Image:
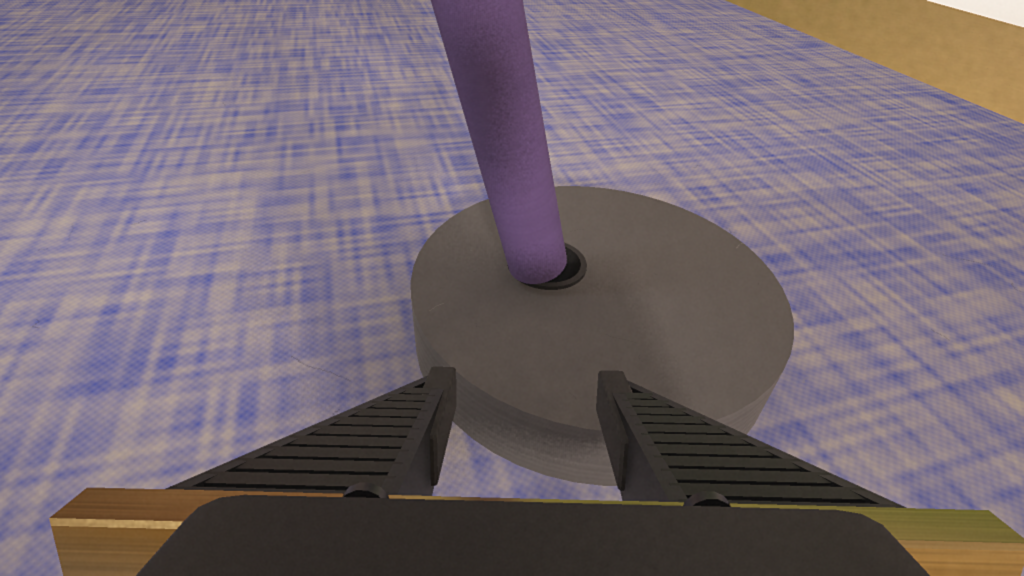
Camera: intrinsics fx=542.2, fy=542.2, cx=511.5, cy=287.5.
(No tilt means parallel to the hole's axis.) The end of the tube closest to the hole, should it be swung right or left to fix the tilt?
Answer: It should be swung left.

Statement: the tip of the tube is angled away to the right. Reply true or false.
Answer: true

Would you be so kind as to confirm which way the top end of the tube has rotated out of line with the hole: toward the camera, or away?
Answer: Toward

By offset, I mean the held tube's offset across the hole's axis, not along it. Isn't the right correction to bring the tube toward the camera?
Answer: No

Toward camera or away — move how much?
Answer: 8.3 mm away from the camera.
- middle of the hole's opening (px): (547, 261)
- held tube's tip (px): (537, 261)
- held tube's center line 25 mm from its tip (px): (522, 197)
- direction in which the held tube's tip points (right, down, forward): [0.19, 0.65, 0.74]
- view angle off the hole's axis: 54°
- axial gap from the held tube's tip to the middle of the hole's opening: 5.7 mm
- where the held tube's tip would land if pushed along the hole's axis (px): (536, 276)
